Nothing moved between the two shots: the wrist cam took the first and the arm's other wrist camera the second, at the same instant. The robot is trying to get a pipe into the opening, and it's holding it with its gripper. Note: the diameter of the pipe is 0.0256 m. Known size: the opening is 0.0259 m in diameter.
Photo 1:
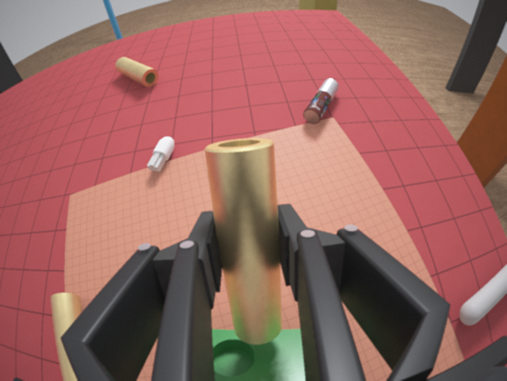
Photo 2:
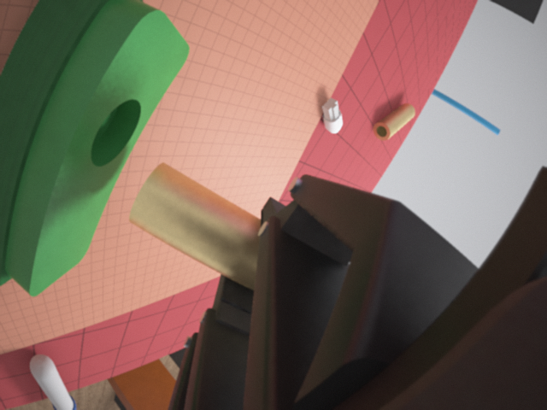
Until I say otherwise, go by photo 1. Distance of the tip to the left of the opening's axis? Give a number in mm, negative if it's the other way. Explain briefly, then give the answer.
Tip at [257, 326], opening at [231, 357]
Gap along the axis ≈ 17.3 mm
Pushed straight in, it lands at [259, 343]
Its miss has a component of 28.9 px to the right
Scale that way ≈ 1.76 px/mm
Offset = 28.9 / 1.76 = 16.4 mm
Answer: -16.4
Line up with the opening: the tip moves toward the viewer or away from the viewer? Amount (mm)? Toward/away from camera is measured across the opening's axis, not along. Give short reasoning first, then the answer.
Photo 1: tip at [257, 326], opening at [231, 357]
Photo 2: tip at [147, 192], opening at [117, 133]
Let g be the gap along the axis, d the offset away from photo 1's camera, and s the offset to the right in photo 1
s ≈ 16.4 mm
In photo 1 it looks 13.9 mm out along the axis: 0.52 g + 0.85 d - 0.09 s = 13.9
In photo 2 it looks 21.5 mm out along the axis: 0.9 g + 0.4 d + 0.18 s = 21.5
Solving: g = 17.3 mm, d = 7.5 mm
Answer: 7.5 mm toward
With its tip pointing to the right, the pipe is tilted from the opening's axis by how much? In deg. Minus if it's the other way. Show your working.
Tip at [257, 326]
50 mm back along its center line: [249, 249]
If it were straight, that would be at [253, 252]
The difference has a component of 2.8 px to the left
At about 2.37 px/mm, that's 2.8 / 2.37 = 1.2 mm
Its tail end leans asin(1.2 / 50) = 1° that way, so its tip points to the right
Answer: 1
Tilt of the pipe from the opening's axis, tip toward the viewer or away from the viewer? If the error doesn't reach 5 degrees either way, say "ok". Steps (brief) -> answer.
Tip at [257, 326]
50 mm back along its center line: [249, 249]
If it were straight, that would be at [253, 252]
The difference has a component of 4.1 px away from the viewer
At about 1.39 px/mm, that's 4.1 / 1.39 = 2.9 mm
Its tail end leans asin(2.9 / 50) = 3° that way, so its tip points toward the viewer
Answer: ok
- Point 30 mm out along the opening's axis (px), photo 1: [225, 326]
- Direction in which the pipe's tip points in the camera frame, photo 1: [0.08, 0.94, 0.33]
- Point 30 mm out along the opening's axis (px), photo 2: [187, 181]
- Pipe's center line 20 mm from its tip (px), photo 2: [192, 219]
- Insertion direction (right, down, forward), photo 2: [-0.83, -0.54, -0.16]
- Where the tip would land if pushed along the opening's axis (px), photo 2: [112, 168]
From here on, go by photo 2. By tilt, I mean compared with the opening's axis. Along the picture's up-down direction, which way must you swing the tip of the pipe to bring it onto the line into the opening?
Upward
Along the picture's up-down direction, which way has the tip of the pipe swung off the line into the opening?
Downward
